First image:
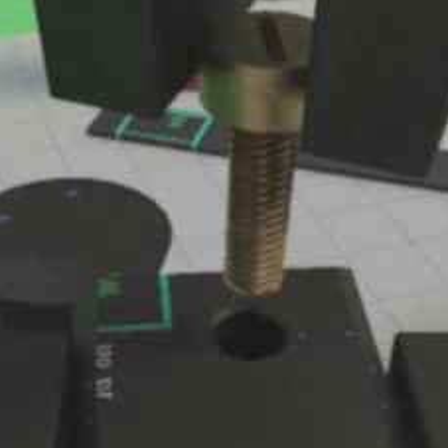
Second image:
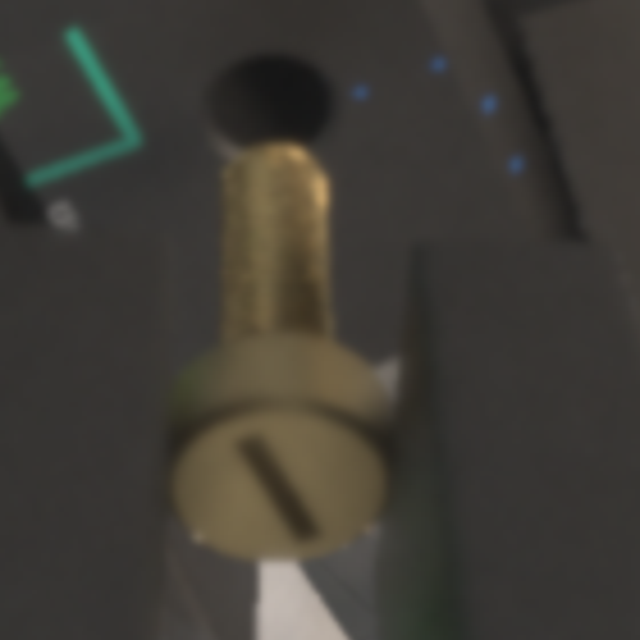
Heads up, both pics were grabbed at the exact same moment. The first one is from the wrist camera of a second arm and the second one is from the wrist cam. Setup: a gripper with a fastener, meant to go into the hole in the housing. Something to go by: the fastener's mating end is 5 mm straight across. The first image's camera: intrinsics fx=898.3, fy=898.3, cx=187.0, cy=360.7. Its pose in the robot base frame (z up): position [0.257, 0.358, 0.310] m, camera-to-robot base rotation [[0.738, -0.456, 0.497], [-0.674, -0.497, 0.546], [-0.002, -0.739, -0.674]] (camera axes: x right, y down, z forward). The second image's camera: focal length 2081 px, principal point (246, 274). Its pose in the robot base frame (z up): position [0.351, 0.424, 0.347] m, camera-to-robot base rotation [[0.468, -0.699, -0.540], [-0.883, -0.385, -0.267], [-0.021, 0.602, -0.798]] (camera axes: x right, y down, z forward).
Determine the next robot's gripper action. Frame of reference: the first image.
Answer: It's lined up and straight, so guide it straight in.
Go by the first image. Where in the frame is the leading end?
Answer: (253, 278)
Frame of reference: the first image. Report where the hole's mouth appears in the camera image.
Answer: (249, 331)
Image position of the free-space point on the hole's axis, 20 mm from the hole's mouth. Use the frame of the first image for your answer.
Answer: (264, 124)
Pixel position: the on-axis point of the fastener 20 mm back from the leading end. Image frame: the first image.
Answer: (270, 44)
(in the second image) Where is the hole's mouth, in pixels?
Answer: (270, 112)
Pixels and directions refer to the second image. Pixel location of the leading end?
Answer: (272, 184)
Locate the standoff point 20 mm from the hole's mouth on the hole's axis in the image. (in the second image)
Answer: (276, 383)
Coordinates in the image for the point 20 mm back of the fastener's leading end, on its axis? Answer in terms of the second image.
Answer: (279, 482)
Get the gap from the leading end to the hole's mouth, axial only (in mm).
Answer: 6.0 mm
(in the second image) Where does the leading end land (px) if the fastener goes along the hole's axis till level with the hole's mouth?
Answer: (270, 112)
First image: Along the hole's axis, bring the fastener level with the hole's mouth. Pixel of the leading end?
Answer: (249, 331)
